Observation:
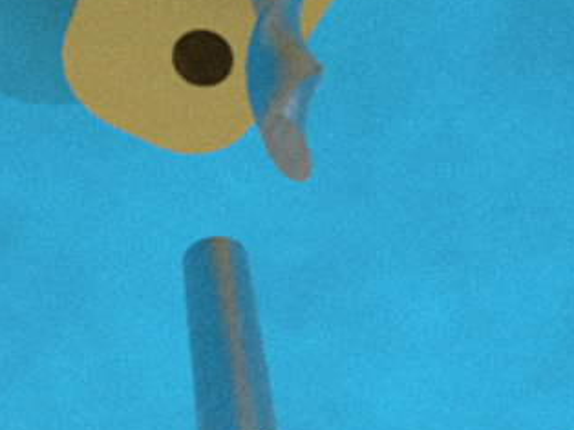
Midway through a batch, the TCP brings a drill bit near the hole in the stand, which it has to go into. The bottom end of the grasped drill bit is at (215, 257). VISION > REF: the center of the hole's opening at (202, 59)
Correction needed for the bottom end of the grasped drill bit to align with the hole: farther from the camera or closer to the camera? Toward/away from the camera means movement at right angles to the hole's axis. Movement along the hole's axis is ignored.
closer

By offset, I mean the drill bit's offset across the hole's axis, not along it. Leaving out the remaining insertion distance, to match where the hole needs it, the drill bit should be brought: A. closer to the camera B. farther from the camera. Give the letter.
A

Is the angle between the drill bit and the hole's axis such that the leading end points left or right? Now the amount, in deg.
7° left

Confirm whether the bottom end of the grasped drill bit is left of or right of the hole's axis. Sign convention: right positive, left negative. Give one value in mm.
4

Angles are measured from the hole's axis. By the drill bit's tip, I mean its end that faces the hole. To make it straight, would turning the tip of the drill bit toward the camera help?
Yes

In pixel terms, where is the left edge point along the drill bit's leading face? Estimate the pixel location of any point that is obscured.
(188, 257)

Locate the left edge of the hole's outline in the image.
(171, 55)

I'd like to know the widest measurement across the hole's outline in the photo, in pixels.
63

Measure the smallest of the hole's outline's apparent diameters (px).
57

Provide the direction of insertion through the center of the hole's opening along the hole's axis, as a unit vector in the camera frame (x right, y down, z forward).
[0.01, -0.78, 0.63]

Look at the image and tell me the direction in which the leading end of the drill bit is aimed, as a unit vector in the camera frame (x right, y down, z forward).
[-0.12, -0.75, 0.65]

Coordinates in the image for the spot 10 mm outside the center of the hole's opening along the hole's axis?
(199, 93)

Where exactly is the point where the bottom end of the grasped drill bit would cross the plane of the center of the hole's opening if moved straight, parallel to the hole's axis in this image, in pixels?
(225, 78)

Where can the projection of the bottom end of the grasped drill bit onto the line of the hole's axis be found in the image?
(185, 238)
